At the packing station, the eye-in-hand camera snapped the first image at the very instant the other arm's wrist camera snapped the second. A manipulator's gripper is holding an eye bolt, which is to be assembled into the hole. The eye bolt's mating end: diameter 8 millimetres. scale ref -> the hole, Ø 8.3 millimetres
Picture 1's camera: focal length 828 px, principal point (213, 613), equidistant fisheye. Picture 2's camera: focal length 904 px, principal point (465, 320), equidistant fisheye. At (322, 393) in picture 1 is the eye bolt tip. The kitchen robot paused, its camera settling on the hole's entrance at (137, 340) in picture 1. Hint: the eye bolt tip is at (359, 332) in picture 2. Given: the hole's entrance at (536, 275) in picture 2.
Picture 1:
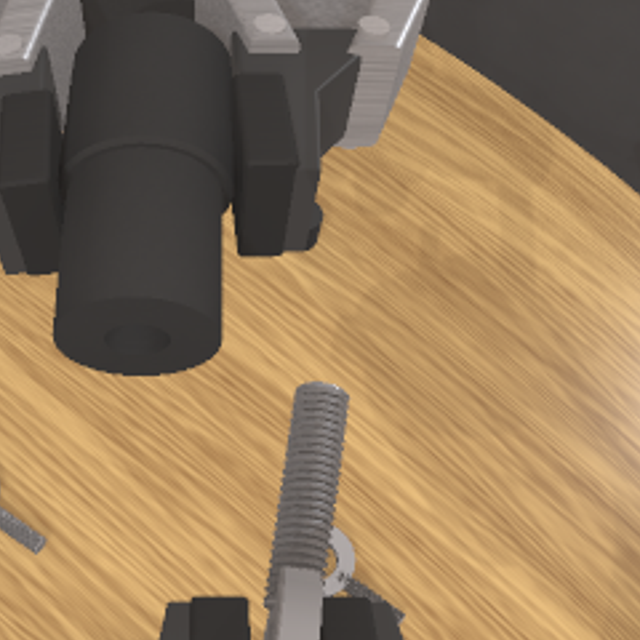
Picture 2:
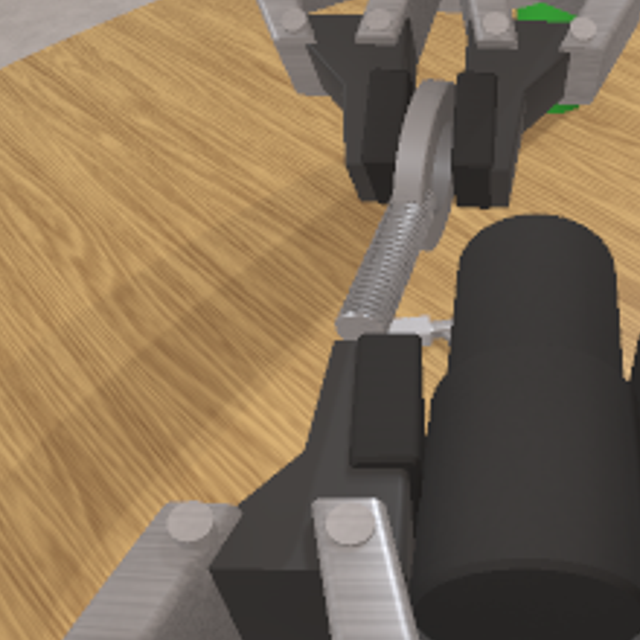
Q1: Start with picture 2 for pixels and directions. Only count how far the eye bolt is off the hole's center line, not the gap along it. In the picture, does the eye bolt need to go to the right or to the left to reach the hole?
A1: It needs to go to the right.
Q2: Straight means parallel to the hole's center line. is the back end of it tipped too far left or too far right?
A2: right
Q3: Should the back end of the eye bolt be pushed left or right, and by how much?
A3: Left, 9°
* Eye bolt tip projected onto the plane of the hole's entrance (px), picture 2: (358, 336)
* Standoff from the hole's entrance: 1 mm
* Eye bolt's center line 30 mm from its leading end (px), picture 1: (293, 599)
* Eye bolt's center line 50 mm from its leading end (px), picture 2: (441, 138)
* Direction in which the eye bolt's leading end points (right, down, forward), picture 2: [-0.22, 0.71, -0.67]
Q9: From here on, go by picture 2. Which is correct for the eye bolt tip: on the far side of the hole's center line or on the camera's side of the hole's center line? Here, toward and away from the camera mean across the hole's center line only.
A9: Far side
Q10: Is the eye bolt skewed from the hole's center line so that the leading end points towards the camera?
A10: No
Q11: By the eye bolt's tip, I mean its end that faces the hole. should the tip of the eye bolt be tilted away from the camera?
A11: no
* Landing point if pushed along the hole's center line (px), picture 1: (322, 389)
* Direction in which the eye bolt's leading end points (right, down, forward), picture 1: [0.16, -0.97, 0.18]
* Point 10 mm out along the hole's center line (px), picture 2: (537, 227)
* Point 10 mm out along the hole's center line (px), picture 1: (134, 412)
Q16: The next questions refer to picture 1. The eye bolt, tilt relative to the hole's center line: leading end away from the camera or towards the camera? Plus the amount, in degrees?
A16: Away, 1 deg
